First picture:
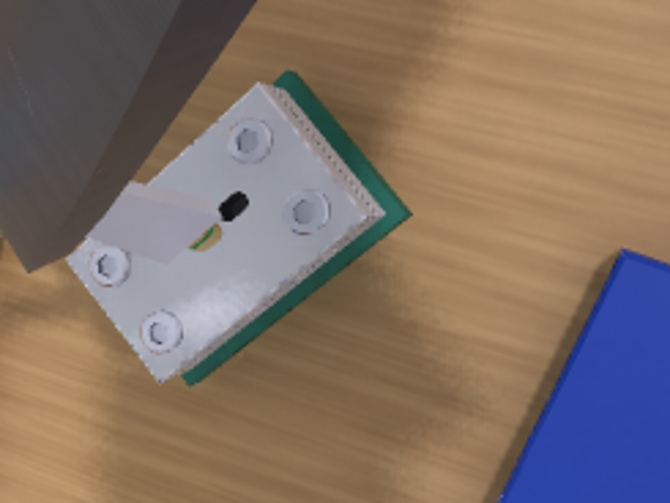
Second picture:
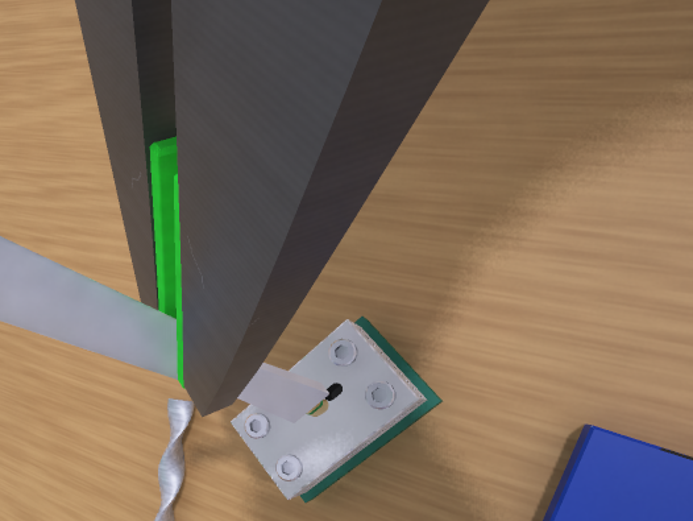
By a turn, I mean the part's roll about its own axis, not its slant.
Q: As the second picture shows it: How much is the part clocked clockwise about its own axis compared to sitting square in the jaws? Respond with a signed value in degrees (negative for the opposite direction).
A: 0
